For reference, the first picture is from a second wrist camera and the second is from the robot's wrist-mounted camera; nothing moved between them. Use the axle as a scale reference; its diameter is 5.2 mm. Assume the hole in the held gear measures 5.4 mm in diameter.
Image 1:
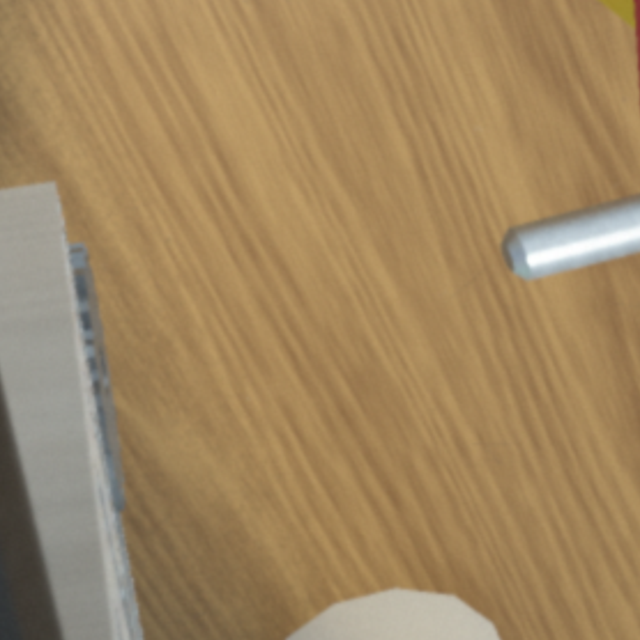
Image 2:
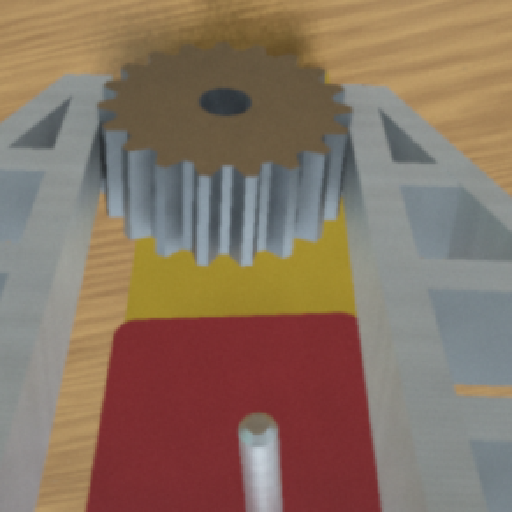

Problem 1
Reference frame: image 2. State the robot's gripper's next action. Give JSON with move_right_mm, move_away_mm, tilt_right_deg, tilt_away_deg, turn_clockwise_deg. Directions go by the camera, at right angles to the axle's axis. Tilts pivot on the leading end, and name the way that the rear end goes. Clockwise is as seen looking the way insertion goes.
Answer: {"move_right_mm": 1.8, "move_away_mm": -0.6, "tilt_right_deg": -6, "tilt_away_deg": -2, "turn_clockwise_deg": 0}
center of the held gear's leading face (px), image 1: (104, 372)
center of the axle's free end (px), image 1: (507, 256)
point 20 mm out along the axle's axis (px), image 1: (300, 310)
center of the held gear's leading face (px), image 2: (221, 185)
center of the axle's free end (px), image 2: (257, 424)
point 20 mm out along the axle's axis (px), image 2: (249, 317)
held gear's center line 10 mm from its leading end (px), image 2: (225, 105)
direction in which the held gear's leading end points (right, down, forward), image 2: [-0.03, 0.86, 0.51]
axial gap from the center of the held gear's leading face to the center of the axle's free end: 40 mm
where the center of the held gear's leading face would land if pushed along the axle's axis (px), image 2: (243, 421)
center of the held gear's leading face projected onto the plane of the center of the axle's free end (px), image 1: (507, 268)

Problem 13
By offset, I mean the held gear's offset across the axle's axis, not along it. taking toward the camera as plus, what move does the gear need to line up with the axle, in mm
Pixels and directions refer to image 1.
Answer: +2 mm

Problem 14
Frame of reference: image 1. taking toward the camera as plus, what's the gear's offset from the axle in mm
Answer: -2 mm
